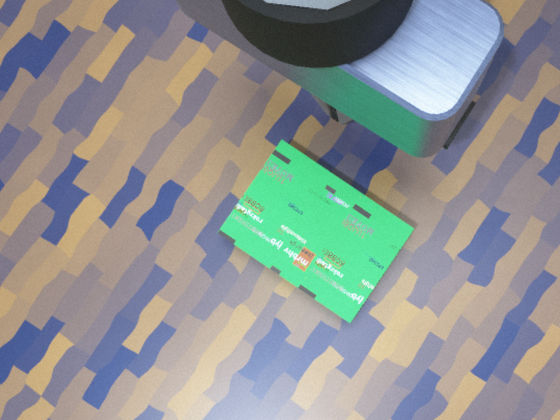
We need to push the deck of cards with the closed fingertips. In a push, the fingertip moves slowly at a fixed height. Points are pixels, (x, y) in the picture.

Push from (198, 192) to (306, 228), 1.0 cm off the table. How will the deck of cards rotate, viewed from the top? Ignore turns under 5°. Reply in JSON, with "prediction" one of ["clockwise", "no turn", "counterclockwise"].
{"prediction": "no turn"}
